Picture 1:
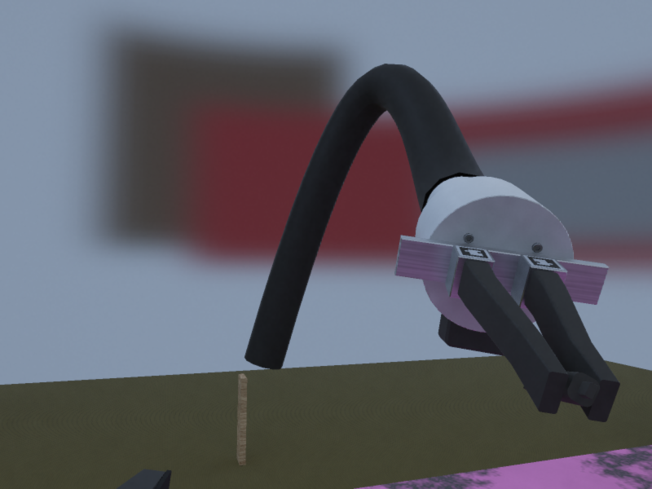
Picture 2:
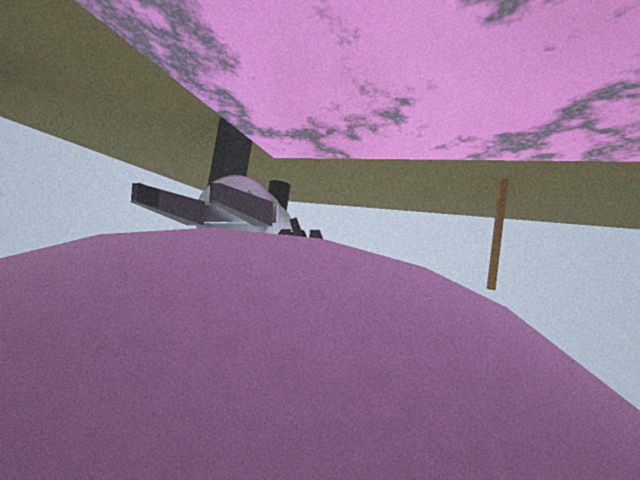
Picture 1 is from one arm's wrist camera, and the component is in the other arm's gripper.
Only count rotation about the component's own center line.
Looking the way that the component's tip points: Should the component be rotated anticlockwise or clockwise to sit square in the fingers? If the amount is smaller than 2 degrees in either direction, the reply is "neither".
Clockwise

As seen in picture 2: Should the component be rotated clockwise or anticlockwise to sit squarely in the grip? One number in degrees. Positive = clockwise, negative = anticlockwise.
22

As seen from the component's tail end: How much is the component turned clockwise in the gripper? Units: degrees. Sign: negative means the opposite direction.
-22

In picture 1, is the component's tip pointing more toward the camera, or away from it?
Toward
